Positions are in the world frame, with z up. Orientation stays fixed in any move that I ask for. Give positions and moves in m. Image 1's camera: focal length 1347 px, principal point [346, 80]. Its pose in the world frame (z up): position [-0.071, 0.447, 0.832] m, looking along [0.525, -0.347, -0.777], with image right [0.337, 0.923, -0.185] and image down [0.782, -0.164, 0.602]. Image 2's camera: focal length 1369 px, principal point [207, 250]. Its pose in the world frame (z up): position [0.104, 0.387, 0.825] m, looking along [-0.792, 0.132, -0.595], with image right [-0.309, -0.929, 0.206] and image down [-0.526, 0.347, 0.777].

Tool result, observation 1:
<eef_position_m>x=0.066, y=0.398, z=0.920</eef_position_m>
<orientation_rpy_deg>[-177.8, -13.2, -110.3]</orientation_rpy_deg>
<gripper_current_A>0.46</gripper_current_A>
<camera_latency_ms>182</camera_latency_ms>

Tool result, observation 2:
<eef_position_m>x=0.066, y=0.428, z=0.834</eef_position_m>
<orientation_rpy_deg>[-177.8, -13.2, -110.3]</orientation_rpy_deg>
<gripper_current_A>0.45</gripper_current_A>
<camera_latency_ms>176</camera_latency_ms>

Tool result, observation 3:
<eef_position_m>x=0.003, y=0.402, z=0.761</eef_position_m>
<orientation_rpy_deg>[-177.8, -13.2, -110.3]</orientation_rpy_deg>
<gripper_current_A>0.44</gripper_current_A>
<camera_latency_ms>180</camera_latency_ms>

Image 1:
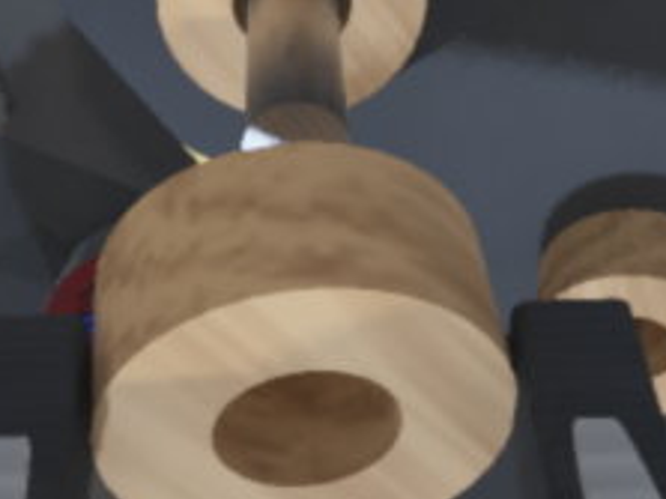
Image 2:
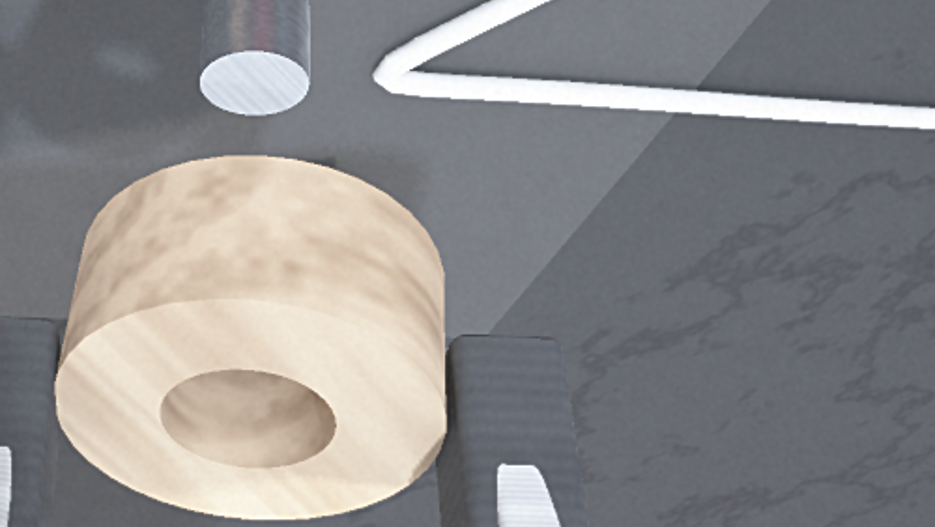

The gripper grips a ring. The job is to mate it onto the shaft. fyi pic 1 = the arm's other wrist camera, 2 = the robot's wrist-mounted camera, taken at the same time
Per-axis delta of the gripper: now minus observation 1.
x=-0.063, y=0.004, z=-0.159

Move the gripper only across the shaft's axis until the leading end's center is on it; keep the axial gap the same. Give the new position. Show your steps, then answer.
Now at x=0.003, y=0.402, z=0.761
Move by x=0.000, y=0.001, z=0.000
x: 0.003 + 0.000 = 0.003
y: 0.402 + 0.001 = 0.403
z: 0.761 + 0.000 = 0.761
Answer: x=0.003, y=0.403, z=0.761

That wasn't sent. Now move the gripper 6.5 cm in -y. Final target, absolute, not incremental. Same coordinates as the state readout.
x=0.003, y=0.337, z=0.761
